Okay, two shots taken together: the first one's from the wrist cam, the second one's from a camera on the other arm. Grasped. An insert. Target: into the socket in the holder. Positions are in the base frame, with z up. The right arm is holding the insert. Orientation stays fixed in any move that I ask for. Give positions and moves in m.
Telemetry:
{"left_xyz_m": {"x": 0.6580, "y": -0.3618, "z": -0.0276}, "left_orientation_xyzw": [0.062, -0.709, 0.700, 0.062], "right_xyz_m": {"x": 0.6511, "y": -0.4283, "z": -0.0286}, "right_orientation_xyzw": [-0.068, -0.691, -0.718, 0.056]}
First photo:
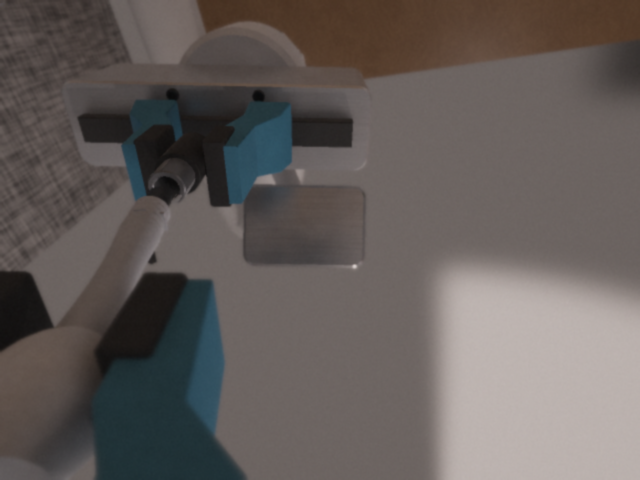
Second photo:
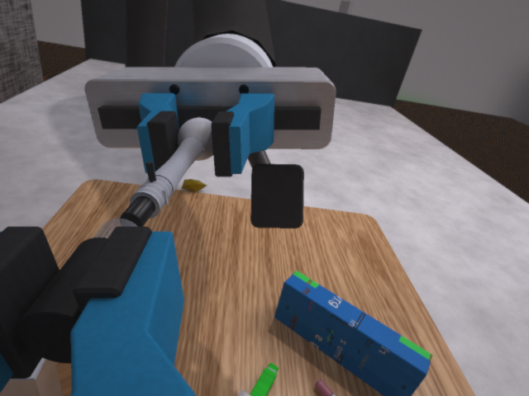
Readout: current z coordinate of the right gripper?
-0.0286 m
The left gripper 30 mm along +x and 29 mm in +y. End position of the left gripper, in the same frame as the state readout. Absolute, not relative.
{"x": 0.6880, "y": -0.3328, "z": -0.0276}
